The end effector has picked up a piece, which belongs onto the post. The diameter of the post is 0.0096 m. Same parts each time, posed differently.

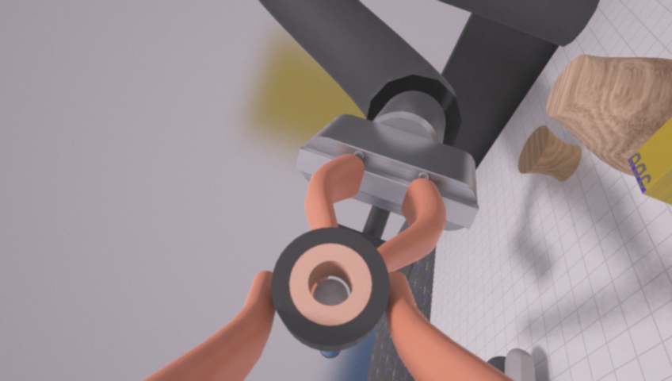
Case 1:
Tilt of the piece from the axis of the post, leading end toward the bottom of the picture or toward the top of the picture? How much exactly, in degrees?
0°
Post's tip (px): (330, 296)
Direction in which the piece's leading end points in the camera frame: [-0.01, 0.44, 0.90]

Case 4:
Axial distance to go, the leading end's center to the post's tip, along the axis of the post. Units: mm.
Hard to tell when looking along the axis: probably 0 to 6 mm. A side view would settle it.

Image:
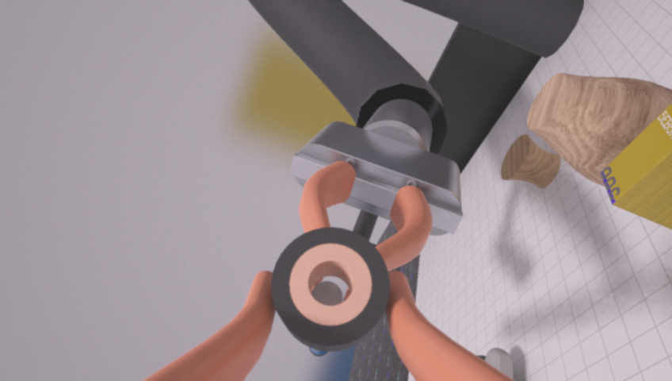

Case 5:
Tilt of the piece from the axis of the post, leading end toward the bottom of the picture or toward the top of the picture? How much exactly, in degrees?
0°
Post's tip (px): (326, 297)
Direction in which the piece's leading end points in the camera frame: [-0.01, 0.44, 0.90]

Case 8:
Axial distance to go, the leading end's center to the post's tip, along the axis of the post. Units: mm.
Hard to tell when looking along the axis: probably 3 to 17 mm. A side view would settle it.

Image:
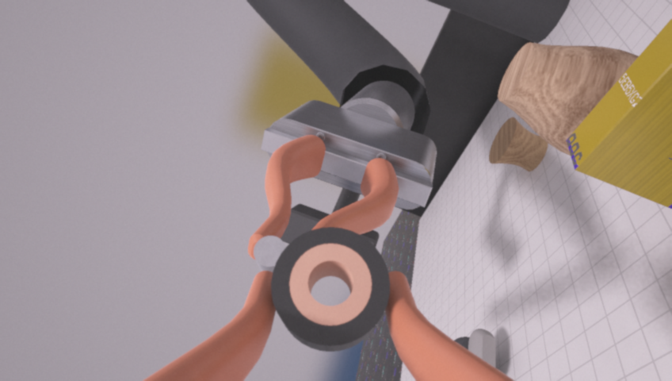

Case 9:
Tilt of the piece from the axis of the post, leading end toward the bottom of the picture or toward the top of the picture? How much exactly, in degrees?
0°
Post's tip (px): (269, 250)
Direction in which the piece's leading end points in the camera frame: [-0.01, 0.44, 0.90]
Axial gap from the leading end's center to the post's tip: 5.9 mm

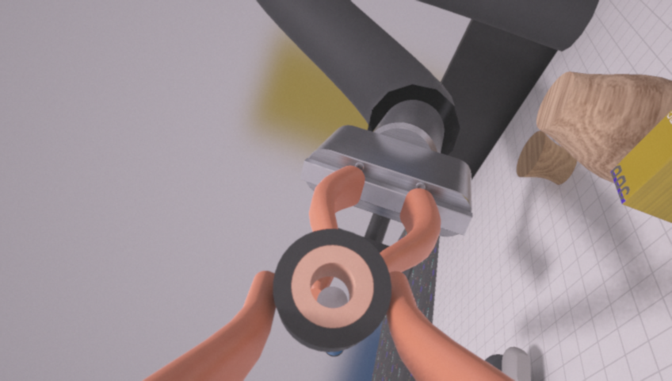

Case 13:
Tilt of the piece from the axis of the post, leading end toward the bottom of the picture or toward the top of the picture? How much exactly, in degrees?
Up, 1°
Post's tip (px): (332, 302)
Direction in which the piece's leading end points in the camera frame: [-0.07, 0.41, 0.91]

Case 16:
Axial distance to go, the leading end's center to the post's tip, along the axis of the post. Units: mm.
Hard to tell when looking along the axis: probably 8 to 22 mm. A side view would settle it.
